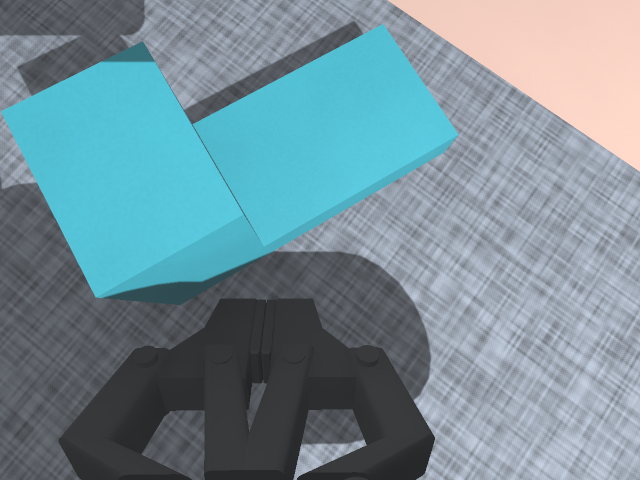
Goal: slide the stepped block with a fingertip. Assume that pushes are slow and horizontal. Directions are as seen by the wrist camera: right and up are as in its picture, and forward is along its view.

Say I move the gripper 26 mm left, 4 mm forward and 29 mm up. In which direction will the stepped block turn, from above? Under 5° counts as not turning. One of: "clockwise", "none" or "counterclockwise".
clockwise

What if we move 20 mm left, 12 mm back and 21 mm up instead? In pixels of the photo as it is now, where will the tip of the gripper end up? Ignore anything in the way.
(170, 230)

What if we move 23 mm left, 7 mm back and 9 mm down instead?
(164, 358)
